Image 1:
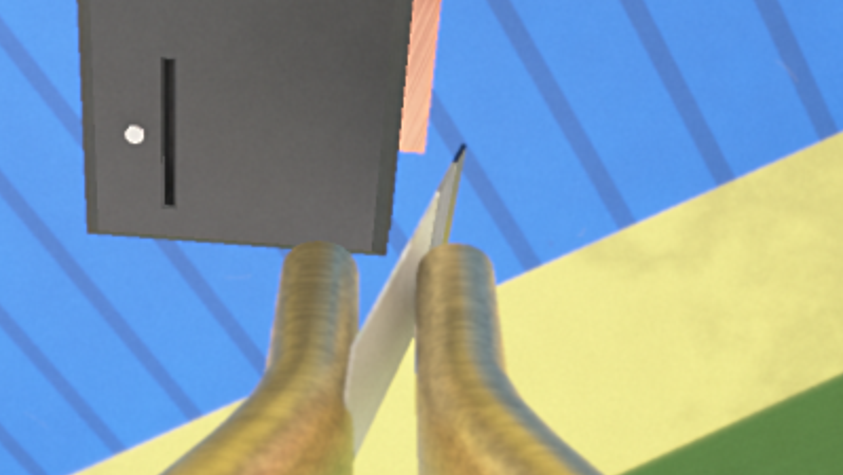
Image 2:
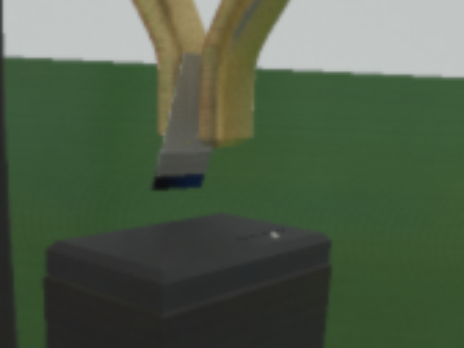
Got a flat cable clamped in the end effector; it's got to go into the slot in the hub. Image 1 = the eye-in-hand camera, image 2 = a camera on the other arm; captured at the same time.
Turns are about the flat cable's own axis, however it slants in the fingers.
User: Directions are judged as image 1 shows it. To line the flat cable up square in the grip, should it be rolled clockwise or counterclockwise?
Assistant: Counterclockwise

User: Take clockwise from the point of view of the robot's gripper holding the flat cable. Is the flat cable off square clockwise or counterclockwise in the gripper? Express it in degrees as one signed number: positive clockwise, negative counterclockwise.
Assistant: 7
